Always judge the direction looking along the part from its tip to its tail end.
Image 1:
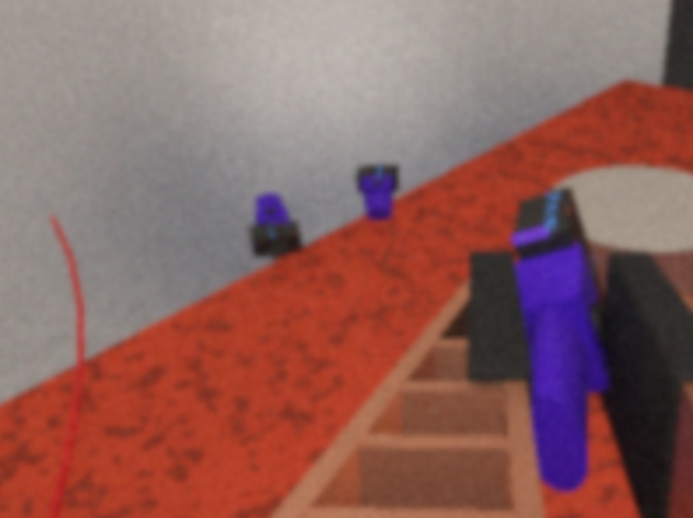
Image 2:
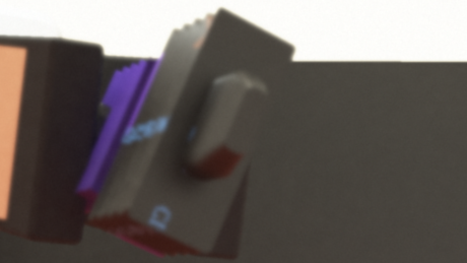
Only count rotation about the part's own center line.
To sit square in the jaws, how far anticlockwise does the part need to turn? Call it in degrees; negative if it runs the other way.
20

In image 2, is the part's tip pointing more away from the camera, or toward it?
Toward

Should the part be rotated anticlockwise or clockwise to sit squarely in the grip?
Anticlockwise
